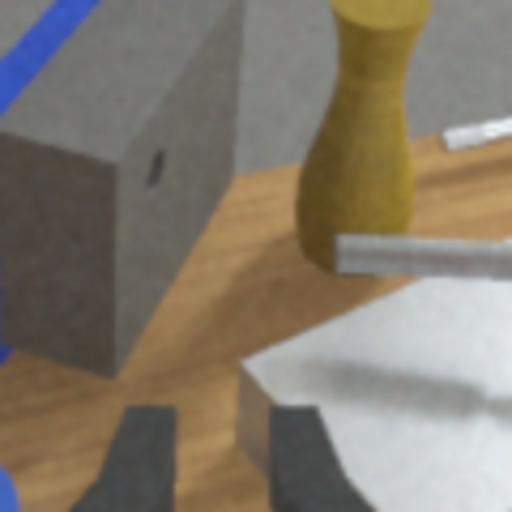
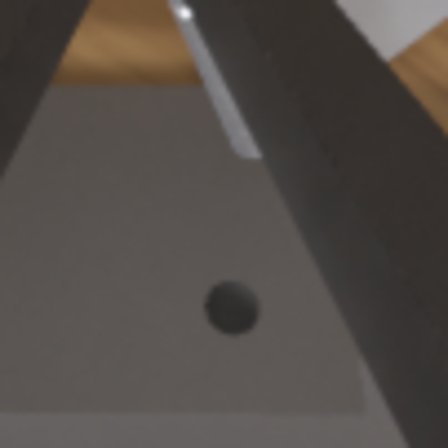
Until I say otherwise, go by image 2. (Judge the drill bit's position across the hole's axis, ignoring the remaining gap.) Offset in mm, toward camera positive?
-5 mm
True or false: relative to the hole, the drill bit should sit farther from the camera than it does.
False
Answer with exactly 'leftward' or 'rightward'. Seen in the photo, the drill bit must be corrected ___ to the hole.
leftward
